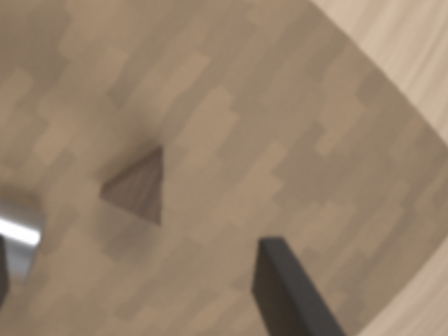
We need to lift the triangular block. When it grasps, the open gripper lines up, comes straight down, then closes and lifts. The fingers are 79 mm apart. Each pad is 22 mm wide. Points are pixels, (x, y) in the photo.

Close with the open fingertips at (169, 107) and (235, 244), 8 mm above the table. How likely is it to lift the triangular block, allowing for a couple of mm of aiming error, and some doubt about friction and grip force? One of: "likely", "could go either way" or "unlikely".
could go either way
